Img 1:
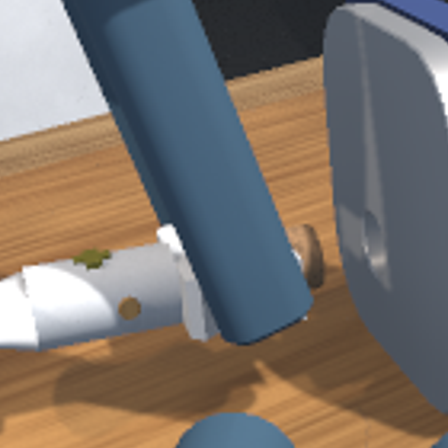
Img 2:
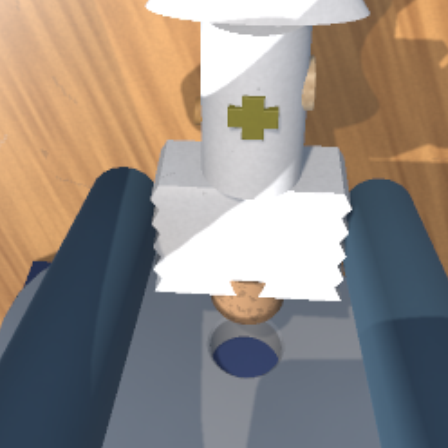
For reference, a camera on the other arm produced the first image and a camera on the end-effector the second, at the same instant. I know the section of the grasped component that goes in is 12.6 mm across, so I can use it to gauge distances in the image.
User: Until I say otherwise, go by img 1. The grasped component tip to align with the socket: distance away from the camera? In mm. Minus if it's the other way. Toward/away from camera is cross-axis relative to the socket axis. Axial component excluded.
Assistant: 0.0
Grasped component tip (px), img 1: (315, 255)
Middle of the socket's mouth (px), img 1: (373, 244)
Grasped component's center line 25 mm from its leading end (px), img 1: (188, 279)
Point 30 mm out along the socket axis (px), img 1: (224, 272)
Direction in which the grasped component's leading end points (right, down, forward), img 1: [0.96, -0.16, 0.25]
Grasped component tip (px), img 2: (247, 295)
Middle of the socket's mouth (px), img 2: (245, 343)
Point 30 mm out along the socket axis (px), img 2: (249, 214)
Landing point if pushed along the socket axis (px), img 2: (245, 343)
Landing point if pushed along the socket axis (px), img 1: (373, 244)
